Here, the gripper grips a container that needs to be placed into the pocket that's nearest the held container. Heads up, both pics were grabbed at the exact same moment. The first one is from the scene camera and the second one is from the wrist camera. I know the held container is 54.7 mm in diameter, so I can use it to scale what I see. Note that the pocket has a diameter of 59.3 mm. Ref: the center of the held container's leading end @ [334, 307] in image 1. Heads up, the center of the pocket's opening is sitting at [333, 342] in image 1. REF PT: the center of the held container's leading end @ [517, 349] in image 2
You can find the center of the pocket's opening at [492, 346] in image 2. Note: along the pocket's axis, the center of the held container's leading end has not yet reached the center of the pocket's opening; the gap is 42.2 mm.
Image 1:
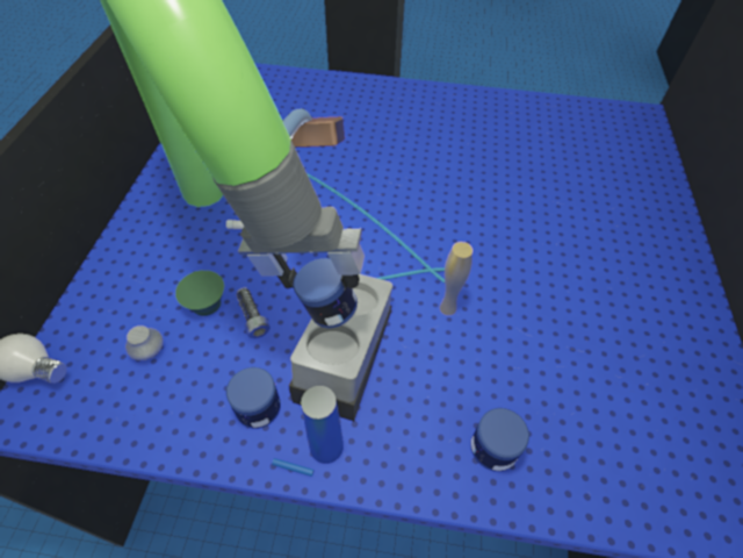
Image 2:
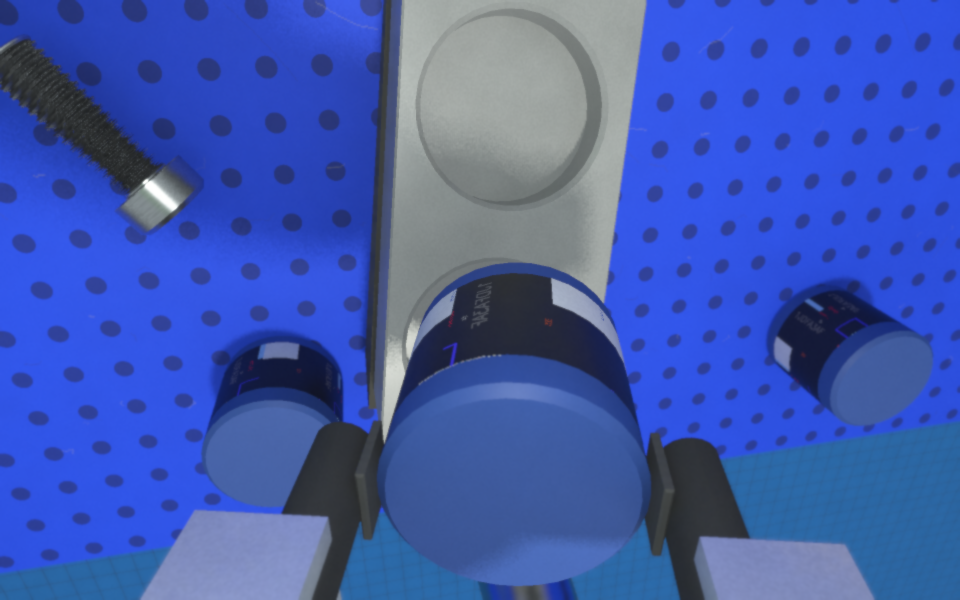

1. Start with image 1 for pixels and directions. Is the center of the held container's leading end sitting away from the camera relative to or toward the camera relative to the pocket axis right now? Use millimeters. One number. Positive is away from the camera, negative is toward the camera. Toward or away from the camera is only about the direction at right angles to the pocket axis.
14.2
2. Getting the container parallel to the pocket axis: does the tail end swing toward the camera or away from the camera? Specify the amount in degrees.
away, 9°
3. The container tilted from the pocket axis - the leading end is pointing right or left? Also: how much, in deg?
right, 19°
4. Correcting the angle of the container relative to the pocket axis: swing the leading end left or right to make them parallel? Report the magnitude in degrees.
left, 19°
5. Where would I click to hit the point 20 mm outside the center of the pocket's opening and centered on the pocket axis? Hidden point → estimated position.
[333, 330]
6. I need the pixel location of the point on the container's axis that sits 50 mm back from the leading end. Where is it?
[319, 281]
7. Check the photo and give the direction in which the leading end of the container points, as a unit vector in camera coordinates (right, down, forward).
[0.24, 0.59, 0.77]
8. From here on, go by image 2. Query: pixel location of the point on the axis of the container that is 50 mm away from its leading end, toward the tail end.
[512, 482]
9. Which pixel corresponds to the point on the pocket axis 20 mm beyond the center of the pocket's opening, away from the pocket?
[507, 367]
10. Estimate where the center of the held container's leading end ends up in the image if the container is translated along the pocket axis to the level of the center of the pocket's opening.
[483, 308]
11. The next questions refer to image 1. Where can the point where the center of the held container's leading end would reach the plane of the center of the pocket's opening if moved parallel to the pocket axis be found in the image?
[333, 333]
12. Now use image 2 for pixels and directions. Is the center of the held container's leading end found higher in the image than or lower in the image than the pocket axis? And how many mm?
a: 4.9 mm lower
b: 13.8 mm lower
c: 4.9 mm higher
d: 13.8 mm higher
d
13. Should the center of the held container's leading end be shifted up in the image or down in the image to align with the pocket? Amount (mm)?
down, 13.8 mm
